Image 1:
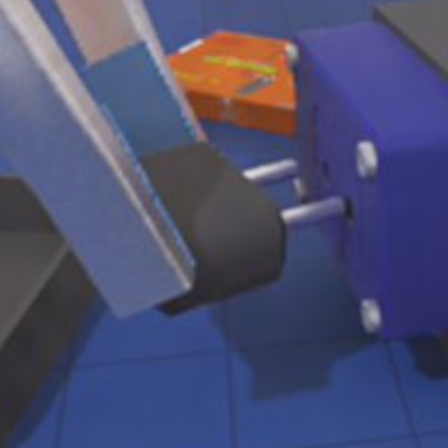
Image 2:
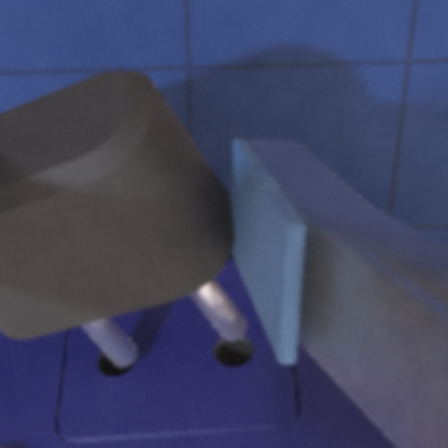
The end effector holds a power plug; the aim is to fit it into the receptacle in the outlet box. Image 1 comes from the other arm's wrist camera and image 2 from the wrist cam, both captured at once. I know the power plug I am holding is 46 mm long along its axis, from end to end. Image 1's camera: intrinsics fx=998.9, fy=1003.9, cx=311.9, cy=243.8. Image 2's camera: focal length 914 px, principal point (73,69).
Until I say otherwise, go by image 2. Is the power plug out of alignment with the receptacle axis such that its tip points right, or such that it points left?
Right
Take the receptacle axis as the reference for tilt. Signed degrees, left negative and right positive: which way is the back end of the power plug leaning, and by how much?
-19°
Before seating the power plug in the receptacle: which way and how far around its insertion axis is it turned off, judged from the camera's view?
clockwise 5°
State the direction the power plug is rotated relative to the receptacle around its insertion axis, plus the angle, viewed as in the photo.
clockwise, 5°
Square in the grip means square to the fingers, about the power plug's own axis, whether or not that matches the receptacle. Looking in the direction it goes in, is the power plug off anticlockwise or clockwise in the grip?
clockwise
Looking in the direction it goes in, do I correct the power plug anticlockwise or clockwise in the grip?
anticlockwise
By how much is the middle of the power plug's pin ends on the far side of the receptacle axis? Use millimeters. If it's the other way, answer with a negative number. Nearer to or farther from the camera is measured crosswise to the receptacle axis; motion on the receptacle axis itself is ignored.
-1.7
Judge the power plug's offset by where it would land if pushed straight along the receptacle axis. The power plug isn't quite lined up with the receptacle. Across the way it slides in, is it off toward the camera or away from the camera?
toward
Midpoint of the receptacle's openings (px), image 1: (337,192)
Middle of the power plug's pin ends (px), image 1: (317,186)
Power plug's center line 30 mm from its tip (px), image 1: (197,220)
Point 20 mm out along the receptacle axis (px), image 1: (249,207)
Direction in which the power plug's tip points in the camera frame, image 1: [0.84, -0.26, 0.48]
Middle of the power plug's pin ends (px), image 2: (179,344)
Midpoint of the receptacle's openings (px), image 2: (174,355)
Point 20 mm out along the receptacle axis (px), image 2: (151,264)
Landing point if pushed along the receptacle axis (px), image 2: (184,362)
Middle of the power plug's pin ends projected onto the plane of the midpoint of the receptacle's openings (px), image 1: (335,183)
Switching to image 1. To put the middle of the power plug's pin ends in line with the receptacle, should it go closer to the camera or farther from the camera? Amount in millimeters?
Closer, 0.8 mm
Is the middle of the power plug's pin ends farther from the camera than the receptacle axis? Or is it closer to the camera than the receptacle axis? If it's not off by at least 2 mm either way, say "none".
none
